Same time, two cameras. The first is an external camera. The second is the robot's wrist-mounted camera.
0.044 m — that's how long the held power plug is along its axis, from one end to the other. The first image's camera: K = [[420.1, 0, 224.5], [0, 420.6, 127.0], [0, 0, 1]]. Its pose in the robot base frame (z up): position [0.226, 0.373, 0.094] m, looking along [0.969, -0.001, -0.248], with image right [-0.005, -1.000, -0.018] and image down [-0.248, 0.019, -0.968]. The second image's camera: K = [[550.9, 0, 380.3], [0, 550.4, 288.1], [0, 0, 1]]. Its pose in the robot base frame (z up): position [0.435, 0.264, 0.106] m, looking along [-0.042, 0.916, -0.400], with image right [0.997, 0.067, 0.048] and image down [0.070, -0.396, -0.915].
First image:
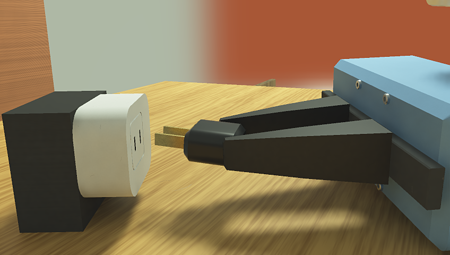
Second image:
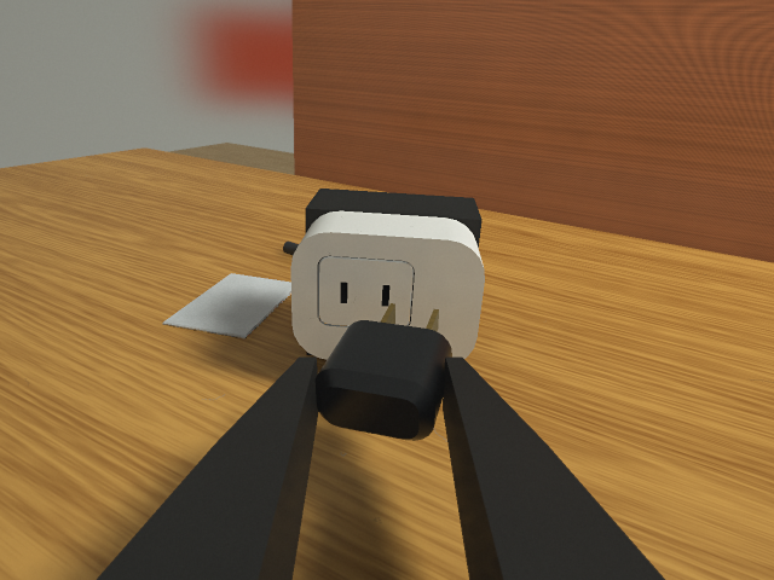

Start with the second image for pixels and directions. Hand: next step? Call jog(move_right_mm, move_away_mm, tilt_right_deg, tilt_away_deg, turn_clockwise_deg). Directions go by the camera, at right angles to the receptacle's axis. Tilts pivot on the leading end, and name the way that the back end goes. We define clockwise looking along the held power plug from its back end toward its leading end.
jog(-15.4, -0.9, 12, -6, 3)

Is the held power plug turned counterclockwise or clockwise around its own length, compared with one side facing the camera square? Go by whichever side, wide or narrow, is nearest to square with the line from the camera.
counterclockwise
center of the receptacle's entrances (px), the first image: (137, 140)
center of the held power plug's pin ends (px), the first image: (159, 134)
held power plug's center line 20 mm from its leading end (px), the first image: (196, 139)
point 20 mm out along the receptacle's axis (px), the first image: (178, 139)
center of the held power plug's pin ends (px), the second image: (414, 315)
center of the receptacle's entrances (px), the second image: (364, 294)
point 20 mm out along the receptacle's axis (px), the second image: (357, 324)
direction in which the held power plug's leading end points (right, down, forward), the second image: [0.28, -0.45, 0.85]
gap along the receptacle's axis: 8.2 mm
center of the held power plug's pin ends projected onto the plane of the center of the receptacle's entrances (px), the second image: (414, 303)
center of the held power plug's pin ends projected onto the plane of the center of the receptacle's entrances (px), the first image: (143, 135)

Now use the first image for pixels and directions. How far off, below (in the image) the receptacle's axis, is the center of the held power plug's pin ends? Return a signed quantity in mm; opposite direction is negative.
-2.4
